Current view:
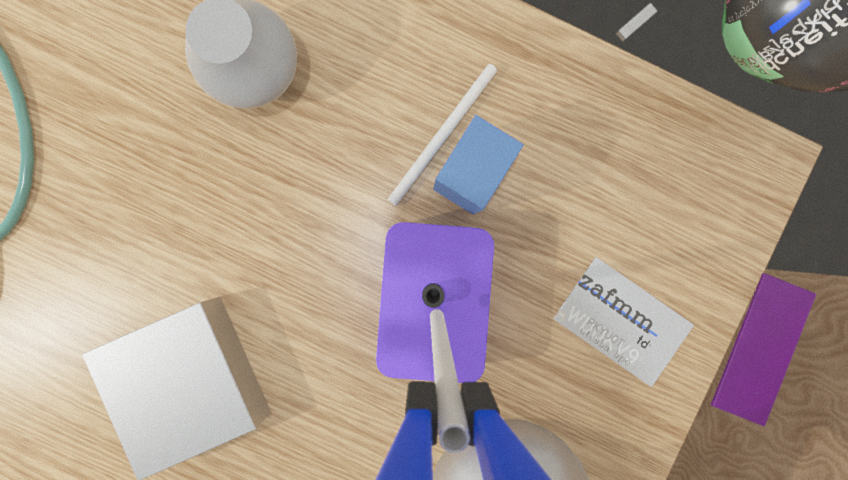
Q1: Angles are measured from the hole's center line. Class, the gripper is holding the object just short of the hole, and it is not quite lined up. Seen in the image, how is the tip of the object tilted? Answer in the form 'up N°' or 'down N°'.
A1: up 3°
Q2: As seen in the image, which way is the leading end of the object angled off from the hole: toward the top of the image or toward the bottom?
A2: top
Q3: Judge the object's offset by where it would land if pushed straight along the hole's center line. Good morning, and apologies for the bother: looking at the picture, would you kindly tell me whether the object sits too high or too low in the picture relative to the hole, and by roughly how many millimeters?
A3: Too low, by 10.0 mm
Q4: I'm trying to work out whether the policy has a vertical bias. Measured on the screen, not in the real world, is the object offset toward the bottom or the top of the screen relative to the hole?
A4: Bottom
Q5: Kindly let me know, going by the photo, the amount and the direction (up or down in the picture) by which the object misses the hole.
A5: Down, 10.0 mm
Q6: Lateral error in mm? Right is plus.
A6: 1.9 mm
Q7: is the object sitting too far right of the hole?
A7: yes
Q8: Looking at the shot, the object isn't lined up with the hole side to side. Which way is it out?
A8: Right
